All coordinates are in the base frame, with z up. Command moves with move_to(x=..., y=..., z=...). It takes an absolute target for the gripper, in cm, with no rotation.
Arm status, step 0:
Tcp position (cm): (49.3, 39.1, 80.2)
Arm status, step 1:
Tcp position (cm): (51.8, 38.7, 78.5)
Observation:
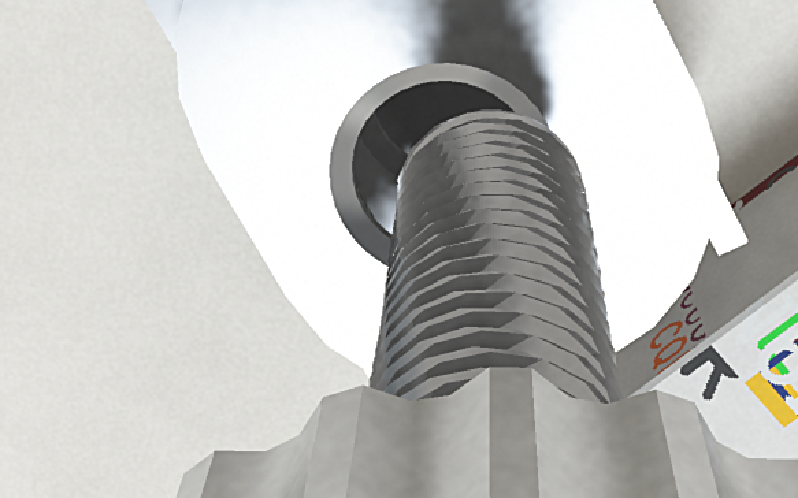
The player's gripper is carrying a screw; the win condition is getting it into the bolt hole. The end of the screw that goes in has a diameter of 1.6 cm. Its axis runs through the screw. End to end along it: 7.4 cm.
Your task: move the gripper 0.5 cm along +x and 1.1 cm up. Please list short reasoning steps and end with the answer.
Now at (51.8, 38.7, 78.5)
Move by (0.5, 0.0, 1.1)
x: 51.8 + 0.5 = 52.3
y: 38.7 + 0.0 = 38.7
z: 78.5 + 1.1 = 79.6
Answer: move_to(x=52.3, y=38.7, z=79.6)
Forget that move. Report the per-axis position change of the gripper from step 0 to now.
(2.5, -0.4, -1.7)
